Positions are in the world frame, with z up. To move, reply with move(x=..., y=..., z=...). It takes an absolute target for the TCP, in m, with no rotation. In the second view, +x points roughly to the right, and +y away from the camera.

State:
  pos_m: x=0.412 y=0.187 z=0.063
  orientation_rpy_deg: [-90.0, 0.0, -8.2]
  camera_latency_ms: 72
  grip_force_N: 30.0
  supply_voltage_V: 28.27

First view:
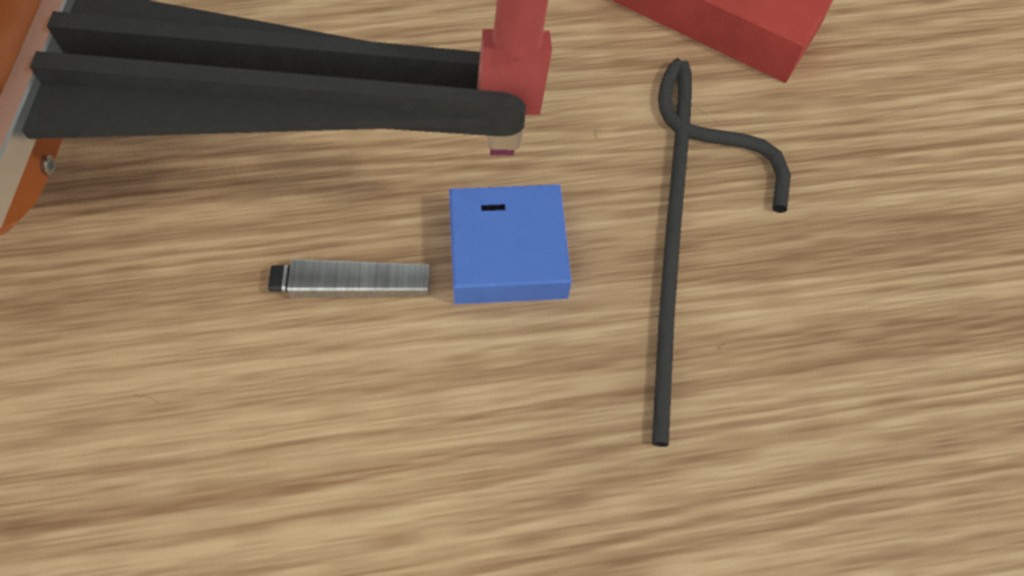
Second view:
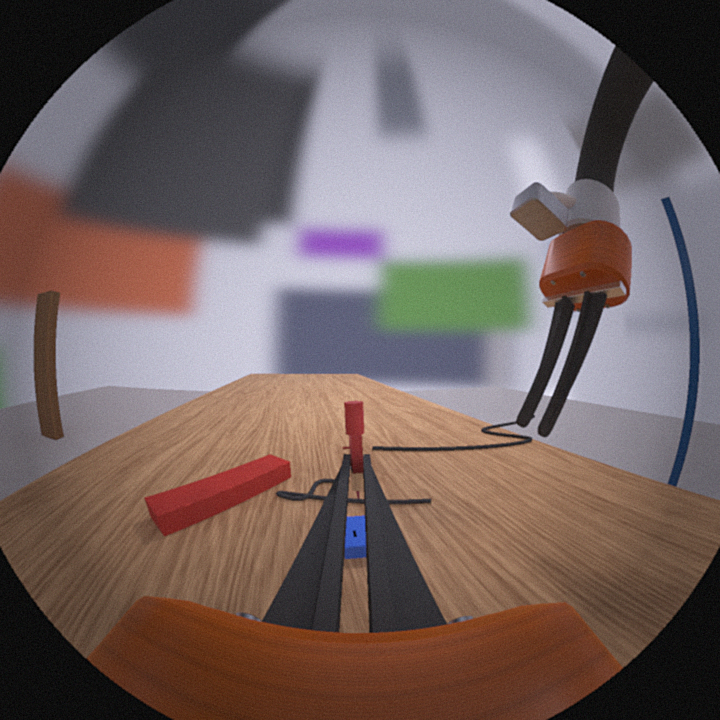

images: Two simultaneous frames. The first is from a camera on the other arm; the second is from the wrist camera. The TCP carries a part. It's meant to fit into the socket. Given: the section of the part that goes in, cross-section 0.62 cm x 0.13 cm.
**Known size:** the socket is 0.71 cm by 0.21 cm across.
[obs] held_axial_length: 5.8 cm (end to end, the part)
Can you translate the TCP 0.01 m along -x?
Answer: move(x=0.402, y=0.187, z=0.063)
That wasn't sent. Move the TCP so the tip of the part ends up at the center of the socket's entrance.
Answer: move(x=0.410, y=0.185, z=0.033)
